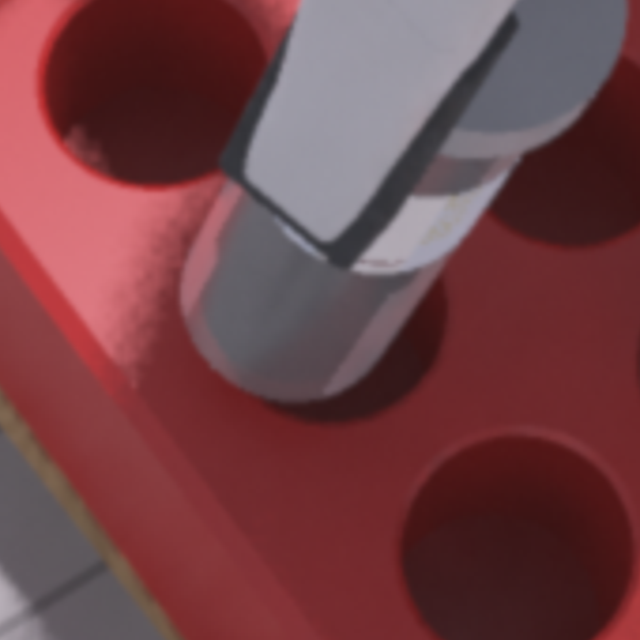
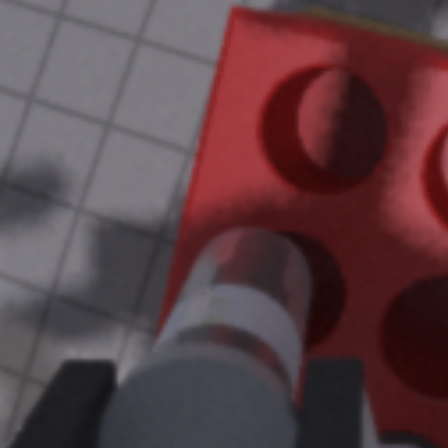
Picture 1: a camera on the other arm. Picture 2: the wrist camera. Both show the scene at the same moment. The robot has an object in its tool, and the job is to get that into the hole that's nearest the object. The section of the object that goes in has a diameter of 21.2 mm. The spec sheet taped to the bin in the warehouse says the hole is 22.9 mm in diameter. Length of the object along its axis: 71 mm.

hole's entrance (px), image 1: [333, 307]
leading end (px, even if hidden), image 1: [286, 300]
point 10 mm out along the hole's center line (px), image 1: [338, 275]
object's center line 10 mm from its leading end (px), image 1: [309, 263]
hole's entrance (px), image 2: [283, 293]
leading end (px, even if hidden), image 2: [252, 283]
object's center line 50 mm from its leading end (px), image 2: [218, 390]
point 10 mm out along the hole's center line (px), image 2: [270, 304]
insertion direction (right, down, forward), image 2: [0.16, -0.27, 0.95]
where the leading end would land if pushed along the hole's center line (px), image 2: [260, 276]
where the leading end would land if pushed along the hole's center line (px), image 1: [284, 320]

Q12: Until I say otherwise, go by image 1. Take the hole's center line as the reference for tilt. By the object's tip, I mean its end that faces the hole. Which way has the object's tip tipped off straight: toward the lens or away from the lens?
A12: Toward the lens, by 4°.

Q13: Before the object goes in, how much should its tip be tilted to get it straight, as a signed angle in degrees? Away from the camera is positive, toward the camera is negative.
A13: +4°

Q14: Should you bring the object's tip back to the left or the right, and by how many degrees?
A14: The right, 10°

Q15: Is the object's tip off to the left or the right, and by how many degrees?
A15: The left, 10°

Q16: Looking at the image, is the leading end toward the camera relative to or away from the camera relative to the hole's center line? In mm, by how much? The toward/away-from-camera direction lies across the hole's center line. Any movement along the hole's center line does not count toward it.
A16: toward, 2 mm

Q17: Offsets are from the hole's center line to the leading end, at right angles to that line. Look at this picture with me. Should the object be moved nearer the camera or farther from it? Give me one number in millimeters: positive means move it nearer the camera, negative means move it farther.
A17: -2 mm

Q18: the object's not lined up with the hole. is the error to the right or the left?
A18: to the left

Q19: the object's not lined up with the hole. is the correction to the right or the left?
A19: to the right

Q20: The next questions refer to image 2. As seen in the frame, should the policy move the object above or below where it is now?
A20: Below

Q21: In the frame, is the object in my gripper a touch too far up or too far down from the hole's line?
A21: up
